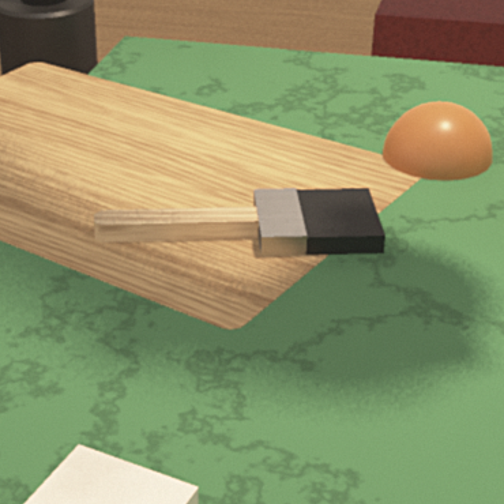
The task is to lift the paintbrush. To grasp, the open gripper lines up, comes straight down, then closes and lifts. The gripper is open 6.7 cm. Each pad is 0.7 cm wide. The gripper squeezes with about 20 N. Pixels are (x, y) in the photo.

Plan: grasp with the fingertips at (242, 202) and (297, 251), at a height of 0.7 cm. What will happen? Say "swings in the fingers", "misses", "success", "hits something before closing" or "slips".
success
